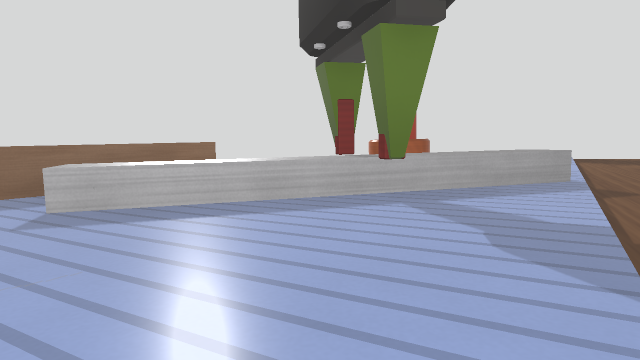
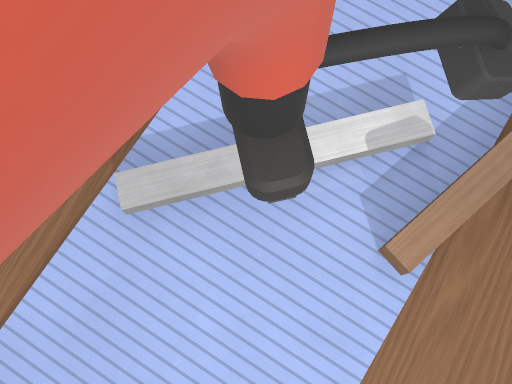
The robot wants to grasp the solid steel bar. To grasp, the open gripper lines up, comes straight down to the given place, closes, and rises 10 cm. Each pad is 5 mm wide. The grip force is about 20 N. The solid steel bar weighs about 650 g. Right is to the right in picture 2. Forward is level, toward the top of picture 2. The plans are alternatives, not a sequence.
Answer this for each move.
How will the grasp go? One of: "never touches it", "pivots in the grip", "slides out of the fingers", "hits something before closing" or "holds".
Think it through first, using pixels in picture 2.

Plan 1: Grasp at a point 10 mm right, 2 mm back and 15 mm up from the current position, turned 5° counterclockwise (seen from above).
Open fingertips: (267, 112) and (289, 176)
Their height above the table: 30 mm
Way in: clear.
Between the pads: nothing. They close 15 mm short of it.
Answer: never touches it

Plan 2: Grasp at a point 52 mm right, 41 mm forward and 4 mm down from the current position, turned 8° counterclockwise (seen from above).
Open fingertips: (325, 65) and (350, 122)
Their height above the table: 11 mm
Way in: a finger hits the solid steel bar at (347, 124).
Answer: hits something before closing

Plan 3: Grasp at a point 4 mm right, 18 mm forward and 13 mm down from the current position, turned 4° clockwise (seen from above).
Open fingertips: (264, 99) and (275, 160)
Their height above the table: 2 mm
Way in: a finger hits the solid steel bar at (270, 157).
Answer: hits something before closing
